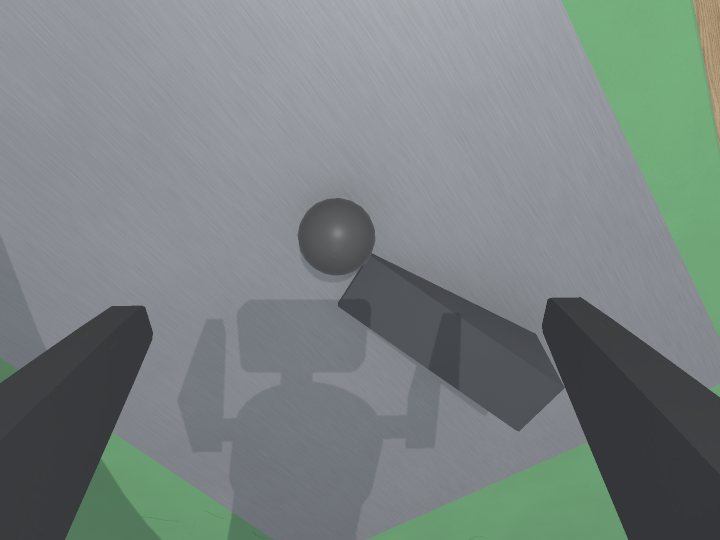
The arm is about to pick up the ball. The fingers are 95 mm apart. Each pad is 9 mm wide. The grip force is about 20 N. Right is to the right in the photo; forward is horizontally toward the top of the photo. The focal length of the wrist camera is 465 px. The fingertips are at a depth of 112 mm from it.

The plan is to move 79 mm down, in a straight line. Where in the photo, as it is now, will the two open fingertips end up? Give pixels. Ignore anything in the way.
(227, 198) and (473, 193)

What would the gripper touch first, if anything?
Nothing

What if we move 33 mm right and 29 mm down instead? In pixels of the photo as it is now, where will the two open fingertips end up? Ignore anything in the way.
(297, 260) and (620, 254)

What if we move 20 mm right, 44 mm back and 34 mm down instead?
(273, 362) and (543, 357)

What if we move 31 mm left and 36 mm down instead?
(94, 251) and (404, 245)
